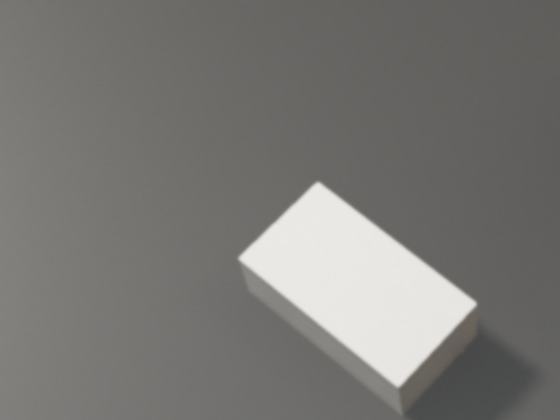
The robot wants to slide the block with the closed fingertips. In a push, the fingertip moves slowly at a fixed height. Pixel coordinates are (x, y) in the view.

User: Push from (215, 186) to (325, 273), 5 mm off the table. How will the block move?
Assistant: It slides along with almost no turn.
